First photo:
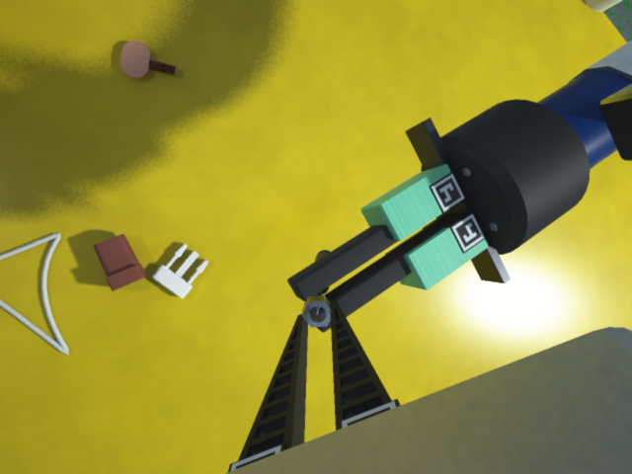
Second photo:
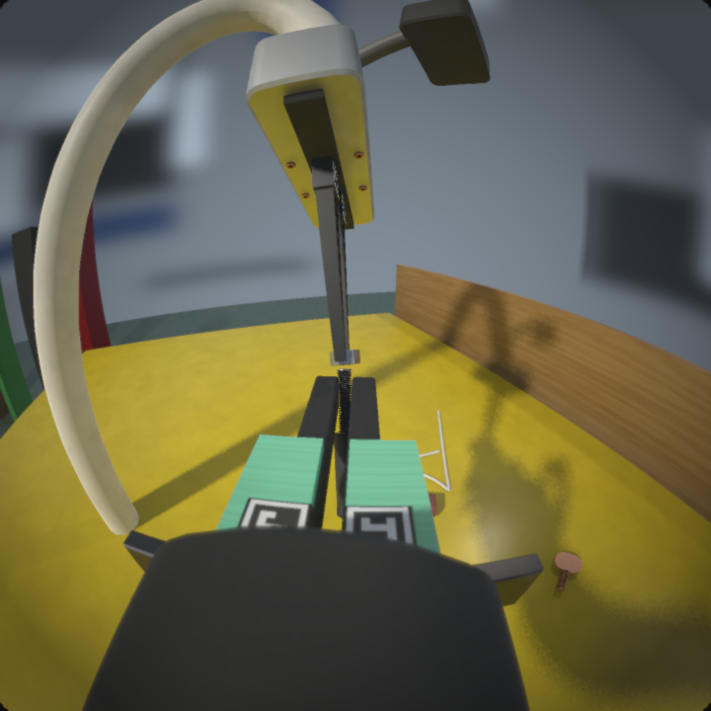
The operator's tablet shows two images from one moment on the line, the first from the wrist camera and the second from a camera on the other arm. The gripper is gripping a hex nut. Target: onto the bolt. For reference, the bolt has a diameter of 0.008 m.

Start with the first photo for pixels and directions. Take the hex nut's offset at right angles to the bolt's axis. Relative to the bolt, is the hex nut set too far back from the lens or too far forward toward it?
Too far forward toward the lens, 4.3 mm.

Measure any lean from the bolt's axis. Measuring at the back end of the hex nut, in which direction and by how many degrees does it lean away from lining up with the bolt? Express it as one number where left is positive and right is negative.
-6°

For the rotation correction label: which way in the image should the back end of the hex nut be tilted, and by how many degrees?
Left, 6°
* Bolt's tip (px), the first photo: (309, 312)
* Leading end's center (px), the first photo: (317, 307)
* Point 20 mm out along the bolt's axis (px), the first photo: (303, 333)
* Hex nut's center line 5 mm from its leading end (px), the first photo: (317, 312)
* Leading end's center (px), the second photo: (345, 364)
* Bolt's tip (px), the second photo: (344, 369)
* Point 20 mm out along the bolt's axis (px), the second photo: (342, 330)
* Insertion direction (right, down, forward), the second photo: [0.04, 0.99, -0.13]
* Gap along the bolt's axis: 1.7 mm
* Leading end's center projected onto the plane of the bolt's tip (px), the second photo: (345, 368)
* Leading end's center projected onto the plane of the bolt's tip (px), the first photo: (318, 306)
